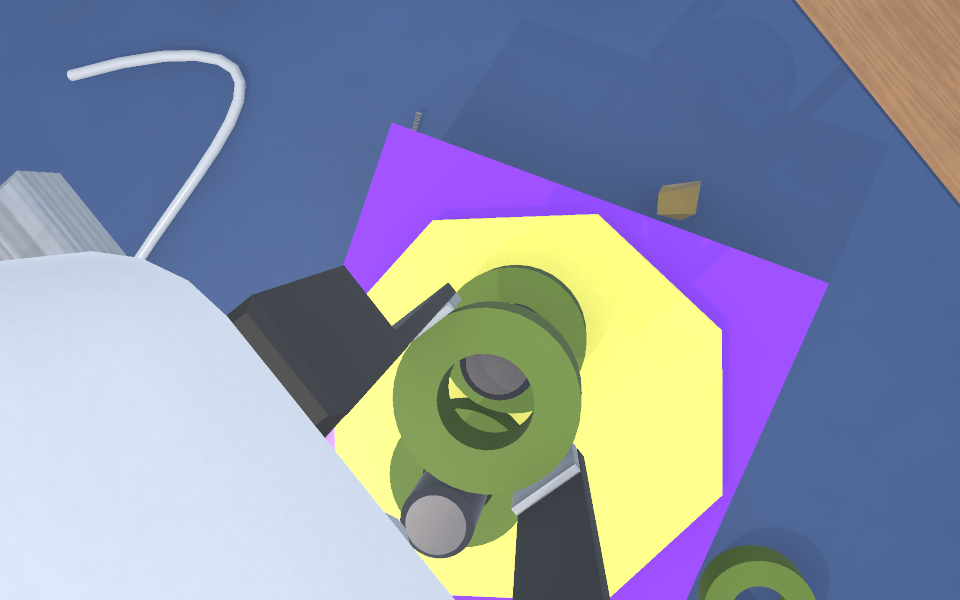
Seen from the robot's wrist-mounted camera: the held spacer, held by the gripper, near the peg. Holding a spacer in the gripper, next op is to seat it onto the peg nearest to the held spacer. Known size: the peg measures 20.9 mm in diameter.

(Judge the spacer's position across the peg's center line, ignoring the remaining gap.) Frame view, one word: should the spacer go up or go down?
up

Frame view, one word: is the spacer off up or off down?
down

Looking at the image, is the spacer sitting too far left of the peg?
Yes

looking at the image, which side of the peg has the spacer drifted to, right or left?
left
